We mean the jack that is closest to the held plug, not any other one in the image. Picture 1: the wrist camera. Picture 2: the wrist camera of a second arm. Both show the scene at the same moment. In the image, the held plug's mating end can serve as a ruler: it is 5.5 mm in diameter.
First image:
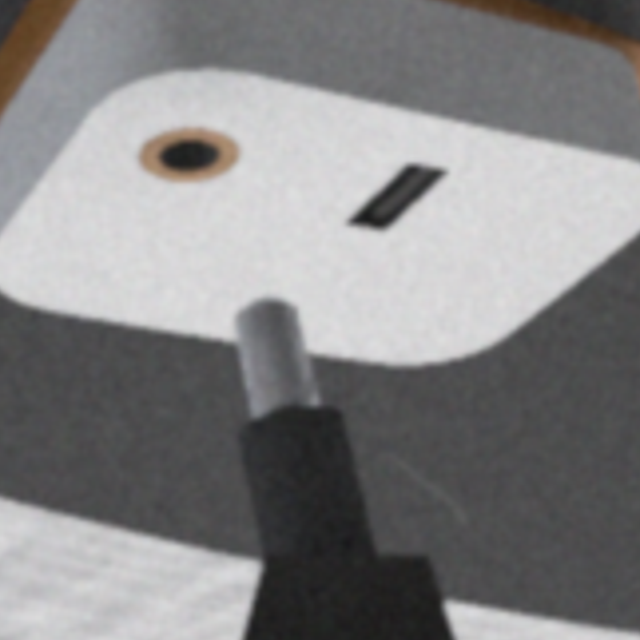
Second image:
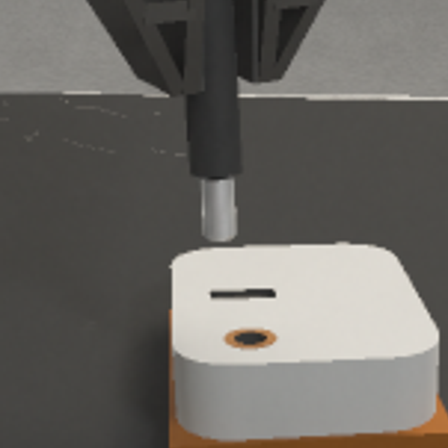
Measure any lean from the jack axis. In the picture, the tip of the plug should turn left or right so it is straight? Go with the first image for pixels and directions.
right

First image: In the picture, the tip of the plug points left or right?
left
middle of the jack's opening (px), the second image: [250, 338]
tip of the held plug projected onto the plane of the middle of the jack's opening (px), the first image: [248, 139]
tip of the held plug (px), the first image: [263, 306]

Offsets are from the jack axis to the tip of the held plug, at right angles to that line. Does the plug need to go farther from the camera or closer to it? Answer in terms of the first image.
Farther from the camera, by 2.0 mm.
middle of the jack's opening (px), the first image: [189, 155]

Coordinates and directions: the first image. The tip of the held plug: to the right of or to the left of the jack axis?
right

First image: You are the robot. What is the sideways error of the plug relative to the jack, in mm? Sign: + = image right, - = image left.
+5.4 mm
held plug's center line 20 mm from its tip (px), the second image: [213, 117]
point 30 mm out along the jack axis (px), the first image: [209, 464]
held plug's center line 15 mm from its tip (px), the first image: [300, 471]
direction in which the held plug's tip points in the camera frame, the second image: [0.02, 0.94, 0.34]
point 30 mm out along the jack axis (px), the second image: [245, 167]
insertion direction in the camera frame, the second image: [-0.01, 0.89, 0.45]
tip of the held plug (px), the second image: [220, 239]
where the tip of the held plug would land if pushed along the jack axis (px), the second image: [223, 331]

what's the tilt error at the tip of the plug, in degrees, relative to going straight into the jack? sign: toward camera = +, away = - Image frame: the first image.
+2°

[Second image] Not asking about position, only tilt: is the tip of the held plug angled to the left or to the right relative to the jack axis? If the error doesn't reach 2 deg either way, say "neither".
neither

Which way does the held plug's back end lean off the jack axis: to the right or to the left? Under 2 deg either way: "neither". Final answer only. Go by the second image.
neither

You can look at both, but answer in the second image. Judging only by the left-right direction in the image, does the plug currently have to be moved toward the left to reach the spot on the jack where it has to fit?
No

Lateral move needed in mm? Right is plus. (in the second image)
4.5 mm
